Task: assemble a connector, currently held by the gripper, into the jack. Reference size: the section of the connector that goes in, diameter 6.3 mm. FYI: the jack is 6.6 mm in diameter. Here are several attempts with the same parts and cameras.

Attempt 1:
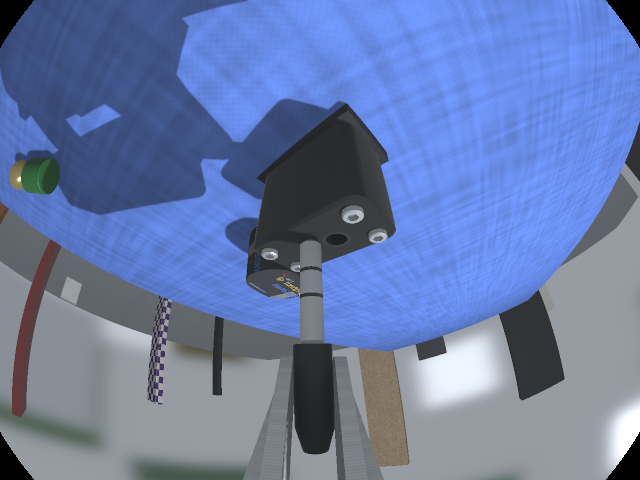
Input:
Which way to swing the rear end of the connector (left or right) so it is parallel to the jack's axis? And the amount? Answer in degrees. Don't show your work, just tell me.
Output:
2 degrees left
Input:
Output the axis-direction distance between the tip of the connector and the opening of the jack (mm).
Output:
1.2

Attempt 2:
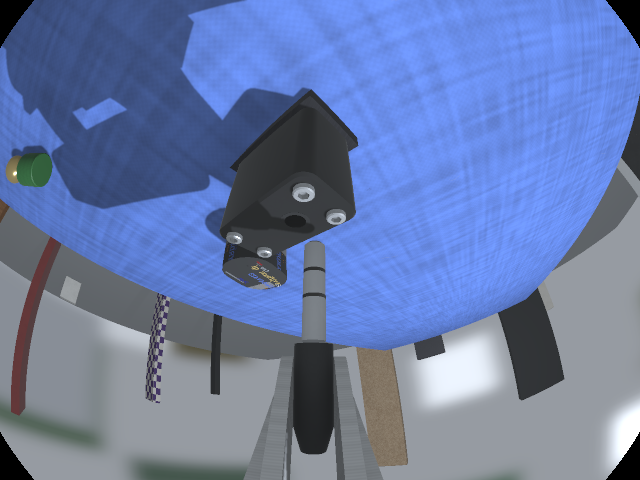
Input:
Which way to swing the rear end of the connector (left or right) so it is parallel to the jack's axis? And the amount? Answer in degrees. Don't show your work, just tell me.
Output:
0 degrees
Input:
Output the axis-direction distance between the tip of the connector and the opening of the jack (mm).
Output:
5.3

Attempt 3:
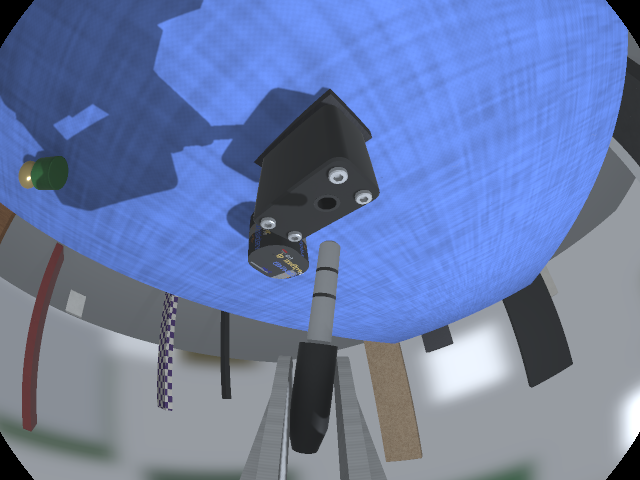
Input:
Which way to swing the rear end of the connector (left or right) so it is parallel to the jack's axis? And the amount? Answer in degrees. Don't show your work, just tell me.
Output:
10 degrees right
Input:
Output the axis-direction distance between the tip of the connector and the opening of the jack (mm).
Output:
16.0

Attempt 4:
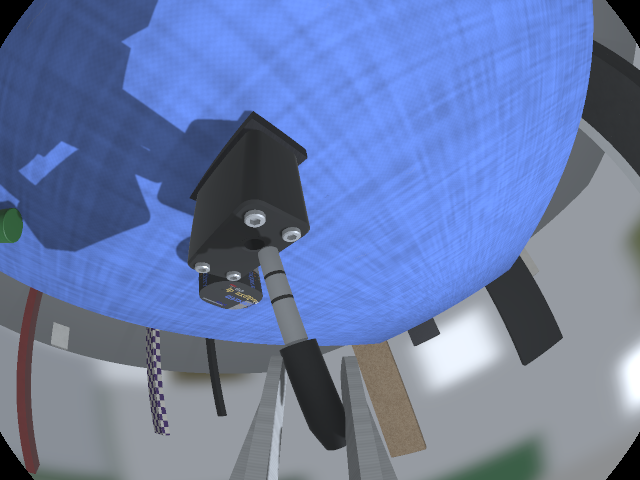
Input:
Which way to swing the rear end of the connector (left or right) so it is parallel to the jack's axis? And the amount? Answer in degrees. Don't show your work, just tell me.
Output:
10 degrees left
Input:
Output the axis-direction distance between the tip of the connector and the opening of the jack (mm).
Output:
2.9

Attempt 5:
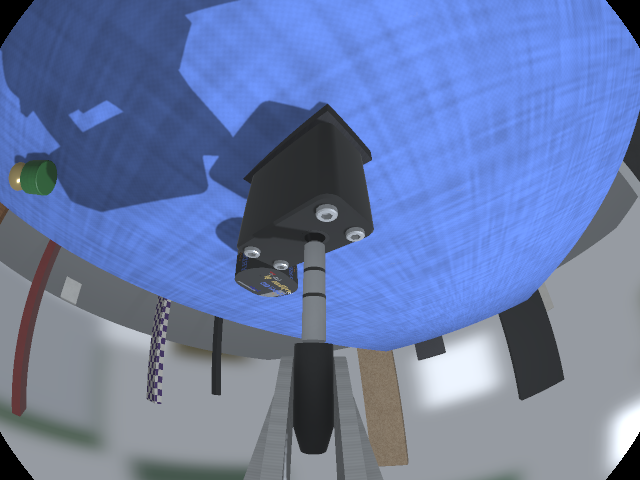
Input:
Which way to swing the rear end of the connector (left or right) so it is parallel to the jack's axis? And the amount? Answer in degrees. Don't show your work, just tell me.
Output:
0 degrees
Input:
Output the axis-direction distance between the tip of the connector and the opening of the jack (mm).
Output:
2.2

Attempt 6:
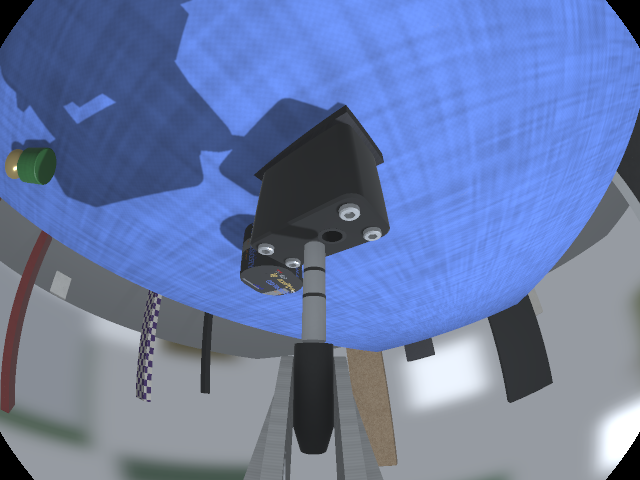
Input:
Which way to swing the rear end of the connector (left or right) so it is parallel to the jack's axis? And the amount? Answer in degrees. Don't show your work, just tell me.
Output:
0 degrees
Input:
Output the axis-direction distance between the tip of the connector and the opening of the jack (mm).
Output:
3.1

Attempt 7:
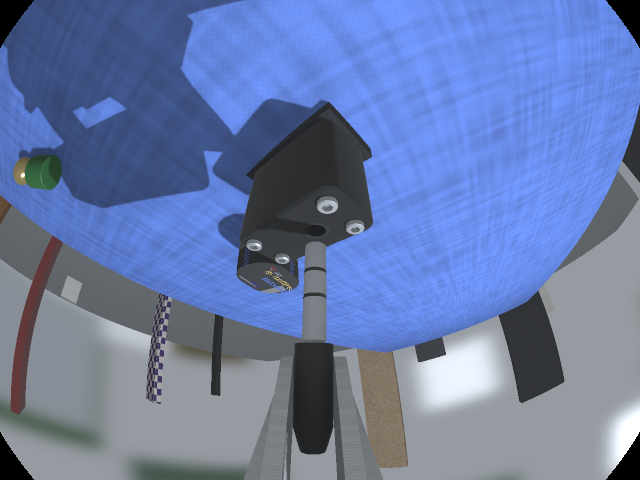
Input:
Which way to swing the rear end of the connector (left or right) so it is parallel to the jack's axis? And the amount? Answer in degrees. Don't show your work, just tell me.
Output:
0 degrees
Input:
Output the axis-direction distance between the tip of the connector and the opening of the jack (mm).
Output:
5.1

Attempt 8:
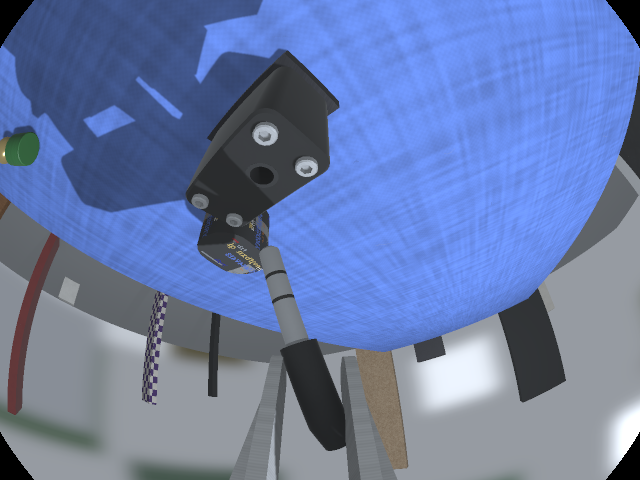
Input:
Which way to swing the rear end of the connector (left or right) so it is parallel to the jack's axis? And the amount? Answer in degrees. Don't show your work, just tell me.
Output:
19 degrees left
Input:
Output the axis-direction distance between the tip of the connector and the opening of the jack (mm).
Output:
11.3
